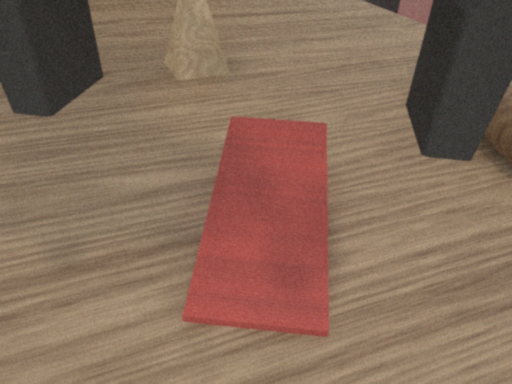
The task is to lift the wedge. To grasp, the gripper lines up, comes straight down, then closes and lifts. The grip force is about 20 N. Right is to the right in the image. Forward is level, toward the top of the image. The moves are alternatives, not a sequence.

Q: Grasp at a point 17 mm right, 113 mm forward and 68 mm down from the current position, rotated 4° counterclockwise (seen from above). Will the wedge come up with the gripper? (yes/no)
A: yes

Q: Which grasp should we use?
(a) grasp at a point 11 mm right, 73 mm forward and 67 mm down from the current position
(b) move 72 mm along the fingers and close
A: (a)

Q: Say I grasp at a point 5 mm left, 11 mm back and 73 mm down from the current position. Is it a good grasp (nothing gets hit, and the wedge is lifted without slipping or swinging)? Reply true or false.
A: false
